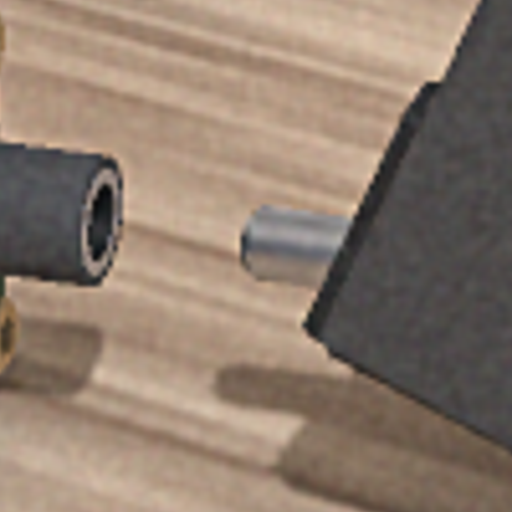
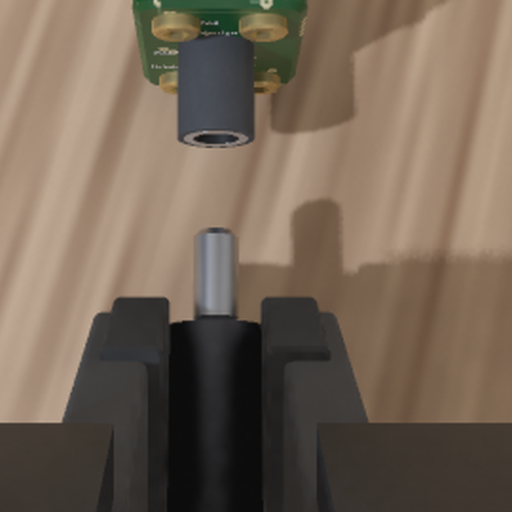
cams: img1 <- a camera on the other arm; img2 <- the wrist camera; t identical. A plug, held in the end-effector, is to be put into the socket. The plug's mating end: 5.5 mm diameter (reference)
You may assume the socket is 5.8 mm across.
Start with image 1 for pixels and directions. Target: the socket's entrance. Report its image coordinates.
x=100, y=221
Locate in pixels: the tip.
x=248, y=240
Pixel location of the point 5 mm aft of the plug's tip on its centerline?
x=313, y=250
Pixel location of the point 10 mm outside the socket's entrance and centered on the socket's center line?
x=230, y=239
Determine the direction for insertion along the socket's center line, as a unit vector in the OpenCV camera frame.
[-0.96, -0.15, 0.24]
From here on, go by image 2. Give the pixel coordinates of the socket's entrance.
x=216, y=138
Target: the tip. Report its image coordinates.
x=216, y=230
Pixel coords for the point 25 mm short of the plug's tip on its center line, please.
x=215, y=452
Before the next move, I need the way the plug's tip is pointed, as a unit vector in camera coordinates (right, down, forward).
[0.00, -0.92, 0.39]
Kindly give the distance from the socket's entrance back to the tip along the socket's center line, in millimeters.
11.3 mm
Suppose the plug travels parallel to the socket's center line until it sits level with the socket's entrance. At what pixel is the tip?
x=216, y=138
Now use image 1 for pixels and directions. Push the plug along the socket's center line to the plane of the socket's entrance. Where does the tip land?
x=100, y=220
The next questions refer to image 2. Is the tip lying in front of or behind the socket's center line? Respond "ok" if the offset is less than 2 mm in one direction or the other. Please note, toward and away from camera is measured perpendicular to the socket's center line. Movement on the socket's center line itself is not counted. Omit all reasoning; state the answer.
ok
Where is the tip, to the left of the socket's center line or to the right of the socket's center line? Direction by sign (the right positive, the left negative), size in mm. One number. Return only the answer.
0.0
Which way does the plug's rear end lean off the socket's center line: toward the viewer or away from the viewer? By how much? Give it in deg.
0 degrees
